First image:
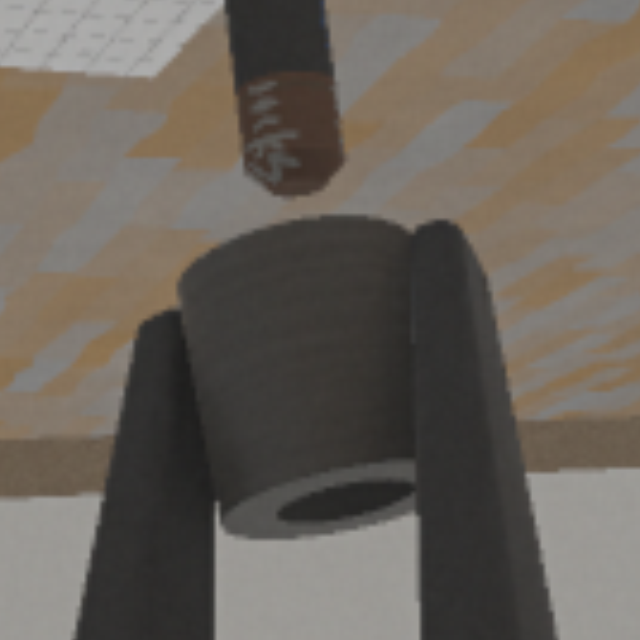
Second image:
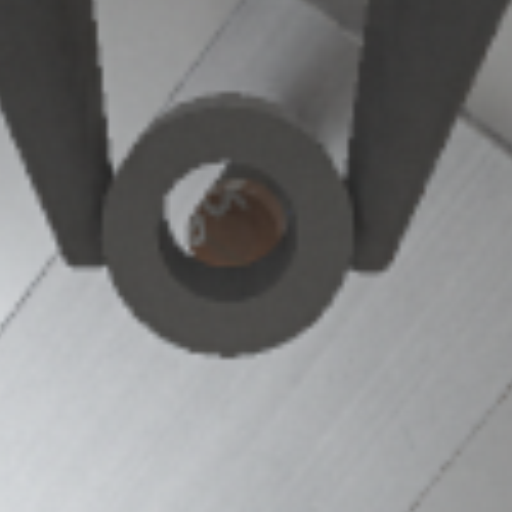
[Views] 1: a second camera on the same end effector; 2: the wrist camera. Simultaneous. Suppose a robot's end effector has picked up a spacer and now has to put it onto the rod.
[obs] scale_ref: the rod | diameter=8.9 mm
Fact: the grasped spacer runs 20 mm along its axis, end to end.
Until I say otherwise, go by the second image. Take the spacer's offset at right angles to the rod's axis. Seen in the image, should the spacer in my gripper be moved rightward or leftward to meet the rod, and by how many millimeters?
Leftward, 0.7 mm
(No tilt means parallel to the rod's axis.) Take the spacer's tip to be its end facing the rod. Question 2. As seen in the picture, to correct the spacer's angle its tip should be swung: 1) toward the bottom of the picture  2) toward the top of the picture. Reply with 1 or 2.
2
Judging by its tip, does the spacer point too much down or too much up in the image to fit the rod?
down
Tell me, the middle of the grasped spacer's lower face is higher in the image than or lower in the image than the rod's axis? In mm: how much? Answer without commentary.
4.7 mm higher
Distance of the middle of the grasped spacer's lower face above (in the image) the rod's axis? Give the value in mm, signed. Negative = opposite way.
4.7
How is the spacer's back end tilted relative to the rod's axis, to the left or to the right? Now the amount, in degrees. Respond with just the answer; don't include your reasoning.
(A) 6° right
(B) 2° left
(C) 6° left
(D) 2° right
A
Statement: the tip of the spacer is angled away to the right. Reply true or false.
false
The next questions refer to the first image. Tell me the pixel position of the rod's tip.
[297, 187]
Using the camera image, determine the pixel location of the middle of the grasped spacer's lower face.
[296, 266]
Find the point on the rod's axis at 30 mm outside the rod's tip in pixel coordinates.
[341, 530]
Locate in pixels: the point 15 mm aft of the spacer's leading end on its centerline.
[332, 436]
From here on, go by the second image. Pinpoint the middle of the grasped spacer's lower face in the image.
[227, 205]
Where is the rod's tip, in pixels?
[230, 239]
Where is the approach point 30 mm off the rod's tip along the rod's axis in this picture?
[190, 308]
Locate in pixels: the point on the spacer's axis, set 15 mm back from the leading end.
[227, 224]
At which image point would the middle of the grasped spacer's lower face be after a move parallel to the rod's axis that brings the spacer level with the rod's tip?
[237, 190]
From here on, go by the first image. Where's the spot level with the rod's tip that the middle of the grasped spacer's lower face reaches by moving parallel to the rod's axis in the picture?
[284, 171]
